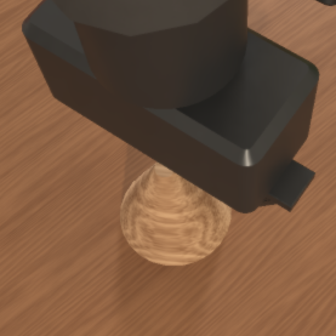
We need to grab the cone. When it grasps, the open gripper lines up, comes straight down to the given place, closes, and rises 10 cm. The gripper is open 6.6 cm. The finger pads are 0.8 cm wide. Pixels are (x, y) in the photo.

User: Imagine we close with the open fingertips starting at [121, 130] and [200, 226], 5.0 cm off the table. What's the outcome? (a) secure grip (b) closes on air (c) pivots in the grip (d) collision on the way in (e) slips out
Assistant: a
